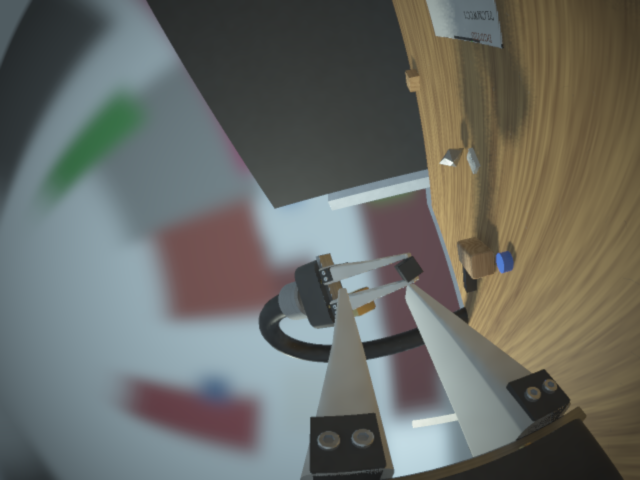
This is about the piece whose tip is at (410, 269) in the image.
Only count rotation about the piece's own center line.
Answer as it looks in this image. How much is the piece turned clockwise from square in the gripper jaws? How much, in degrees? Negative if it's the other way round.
-15
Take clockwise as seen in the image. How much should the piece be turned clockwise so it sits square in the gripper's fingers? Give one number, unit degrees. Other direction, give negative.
+15
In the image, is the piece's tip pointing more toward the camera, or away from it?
Toward
